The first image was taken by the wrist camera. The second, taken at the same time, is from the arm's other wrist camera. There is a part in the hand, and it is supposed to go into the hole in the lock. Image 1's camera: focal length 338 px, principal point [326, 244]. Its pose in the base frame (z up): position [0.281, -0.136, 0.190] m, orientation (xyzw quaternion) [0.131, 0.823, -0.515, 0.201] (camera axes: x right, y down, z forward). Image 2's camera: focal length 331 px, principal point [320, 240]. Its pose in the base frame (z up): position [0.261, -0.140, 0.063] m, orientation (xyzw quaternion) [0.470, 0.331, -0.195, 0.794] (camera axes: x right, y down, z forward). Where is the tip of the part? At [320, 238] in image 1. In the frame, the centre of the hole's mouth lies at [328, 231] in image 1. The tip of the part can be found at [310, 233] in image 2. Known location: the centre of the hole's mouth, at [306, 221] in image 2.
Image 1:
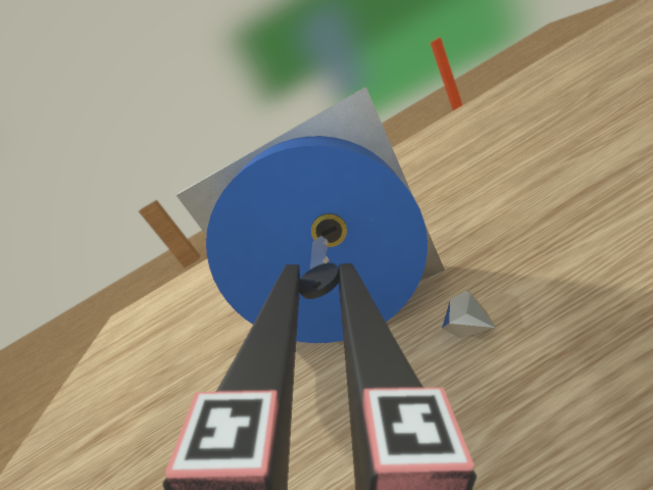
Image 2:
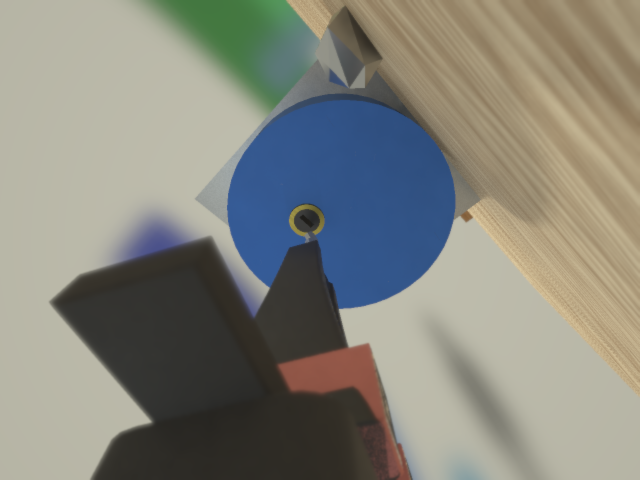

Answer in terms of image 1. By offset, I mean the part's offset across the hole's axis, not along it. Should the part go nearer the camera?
Yes
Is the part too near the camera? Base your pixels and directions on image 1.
No
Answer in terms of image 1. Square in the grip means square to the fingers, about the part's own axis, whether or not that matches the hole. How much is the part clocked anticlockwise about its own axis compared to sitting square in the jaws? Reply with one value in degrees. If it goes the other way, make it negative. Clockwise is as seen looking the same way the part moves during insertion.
26
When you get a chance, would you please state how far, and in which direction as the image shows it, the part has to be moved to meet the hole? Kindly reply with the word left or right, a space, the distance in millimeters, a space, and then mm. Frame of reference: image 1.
right 4.4 mm
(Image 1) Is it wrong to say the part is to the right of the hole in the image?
Yes
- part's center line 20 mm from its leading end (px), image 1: [320, 257]
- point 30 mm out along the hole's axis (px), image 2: [304, 248]
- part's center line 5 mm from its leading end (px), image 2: [311, 237]
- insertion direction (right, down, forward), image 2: [0.00, -0.48, 0.88]
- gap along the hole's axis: 7.3 mm
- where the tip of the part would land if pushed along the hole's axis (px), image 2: [311, 227]
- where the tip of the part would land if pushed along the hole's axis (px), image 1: [320, 233]
